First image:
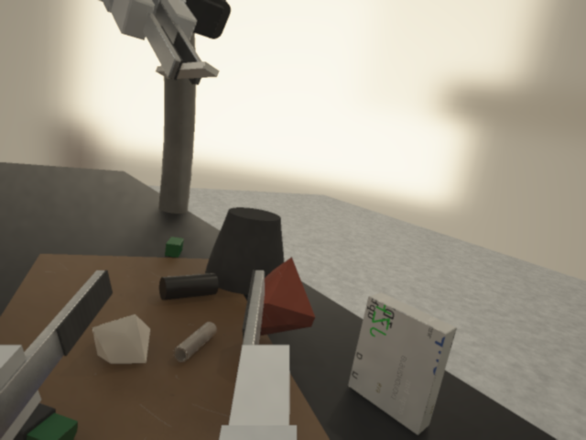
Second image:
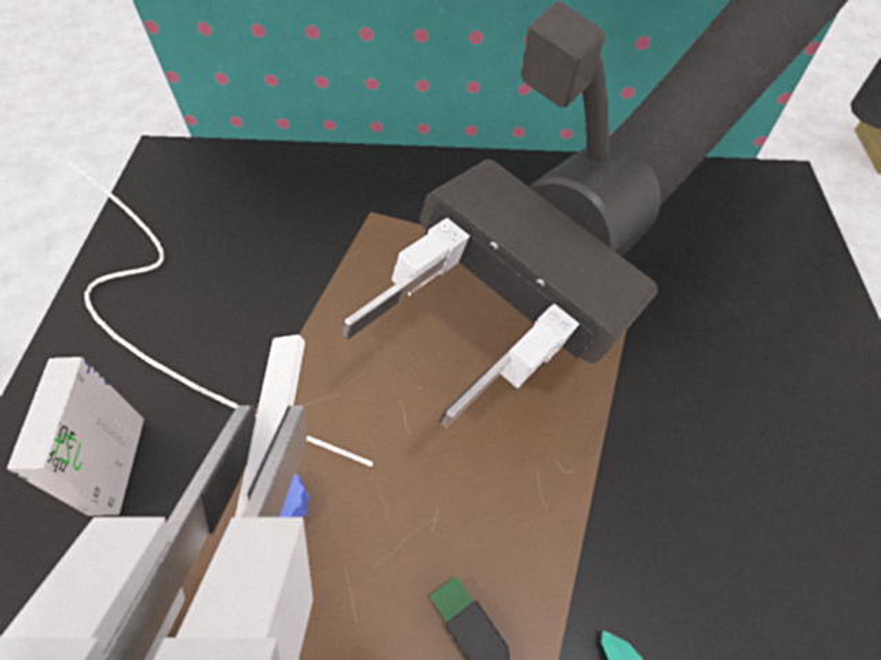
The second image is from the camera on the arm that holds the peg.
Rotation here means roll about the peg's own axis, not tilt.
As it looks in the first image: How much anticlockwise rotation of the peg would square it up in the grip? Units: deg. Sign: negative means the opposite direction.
17

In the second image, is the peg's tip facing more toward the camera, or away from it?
Away

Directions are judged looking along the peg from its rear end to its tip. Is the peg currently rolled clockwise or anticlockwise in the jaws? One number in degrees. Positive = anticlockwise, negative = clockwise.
17
